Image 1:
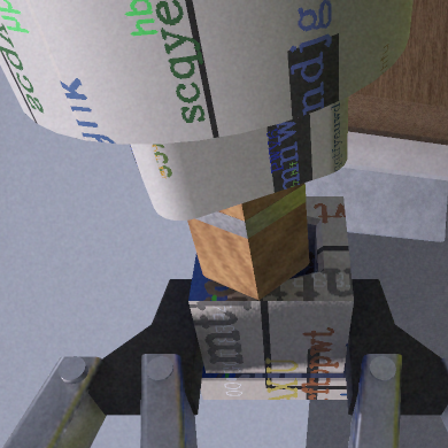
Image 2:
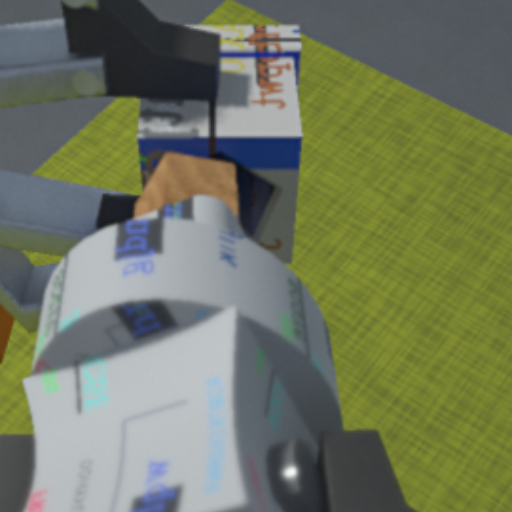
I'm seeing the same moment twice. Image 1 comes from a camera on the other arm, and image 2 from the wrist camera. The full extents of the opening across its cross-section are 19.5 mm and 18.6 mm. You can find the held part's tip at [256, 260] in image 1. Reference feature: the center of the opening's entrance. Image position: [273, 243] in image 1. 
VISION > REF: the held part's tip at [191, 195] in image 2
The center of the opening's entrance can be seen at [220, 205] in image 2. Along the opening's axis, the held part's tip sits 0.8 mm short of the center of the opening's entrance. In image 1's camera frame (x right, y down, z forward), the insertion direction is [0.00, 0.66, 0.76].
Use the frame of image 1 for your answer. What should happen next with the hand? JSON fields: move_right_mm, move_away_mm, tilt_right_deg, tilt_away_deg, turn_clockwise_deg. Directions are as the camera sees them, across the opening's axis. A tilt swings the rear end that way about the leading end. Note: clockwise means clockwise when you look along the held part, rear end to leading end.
{"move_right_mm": 3.3, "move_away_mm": 4.7, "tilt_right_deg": 4, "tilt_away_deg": -1, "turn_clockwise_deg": 24}
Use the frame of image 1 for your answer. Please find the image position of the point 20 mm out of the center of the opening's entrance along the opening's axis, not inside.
[269, 155]
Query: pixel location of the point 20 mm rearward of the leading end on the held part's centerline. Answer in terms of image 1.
[240, 169]
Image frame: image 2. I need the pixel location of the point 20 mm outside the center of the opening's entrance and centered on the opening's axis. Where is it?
[221, 284]
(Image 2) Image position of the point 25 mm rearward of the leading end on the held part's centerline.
[191, 290]
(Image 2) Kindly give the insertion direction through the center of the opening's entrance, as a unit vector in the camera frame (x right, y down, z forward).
[-0.02, -0.79, 0.62]
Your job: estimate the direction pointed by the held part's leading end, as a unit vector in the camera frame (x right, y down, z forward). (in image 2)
[-0.03, -0.74, 0.67]
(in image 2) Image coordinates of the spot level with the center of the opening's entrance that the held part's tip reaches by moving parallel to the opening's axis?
[191, 192]
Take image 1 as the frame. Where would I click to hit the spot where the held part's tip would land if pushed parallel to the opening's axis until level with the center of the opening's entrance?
[256, 263]
